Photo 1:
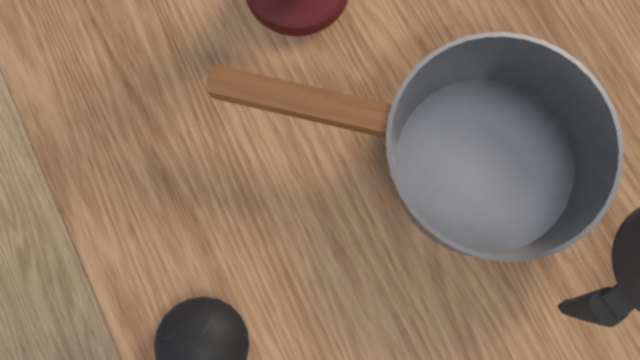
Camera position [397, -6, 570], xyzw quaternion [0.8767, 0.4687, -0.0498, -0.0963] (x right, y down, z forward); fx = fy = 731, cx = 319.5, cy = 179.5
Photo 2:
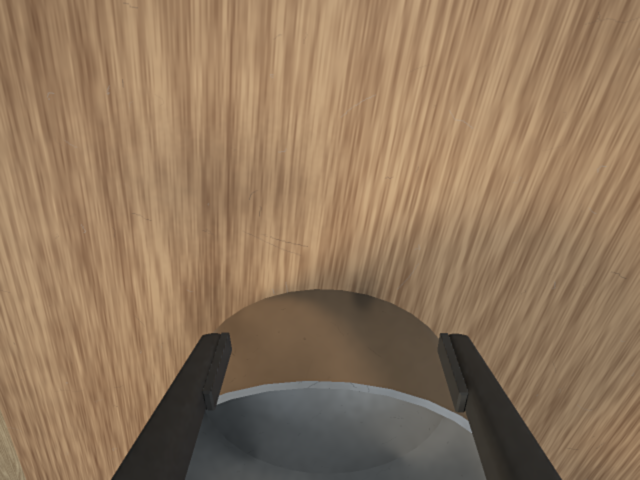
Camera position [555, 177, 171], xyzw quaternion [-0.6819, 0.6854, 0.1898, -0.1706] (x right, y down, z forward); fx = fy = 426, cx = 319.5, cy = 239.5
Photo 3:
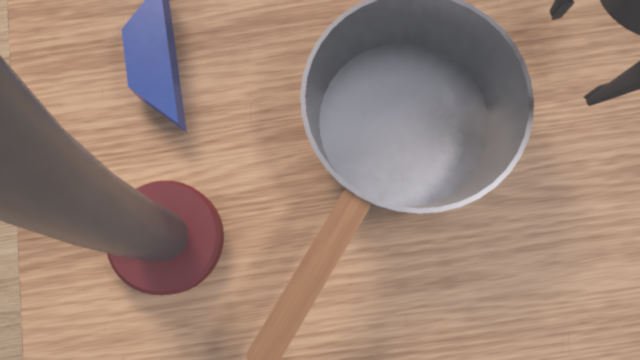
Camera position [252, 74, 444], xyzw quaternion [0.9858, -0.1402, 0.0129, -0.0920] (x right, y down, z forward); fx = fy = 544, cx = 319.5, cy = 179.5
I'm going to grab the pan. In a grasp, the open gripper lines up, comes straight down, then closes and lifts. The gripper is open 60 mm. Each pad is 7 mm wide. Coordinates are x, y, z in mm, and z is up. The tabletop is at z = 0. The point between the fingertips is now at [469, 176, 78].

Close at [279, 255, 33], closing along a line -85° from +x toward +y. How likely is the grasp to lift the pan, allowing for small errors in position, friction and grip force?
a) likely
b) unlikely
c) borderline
b
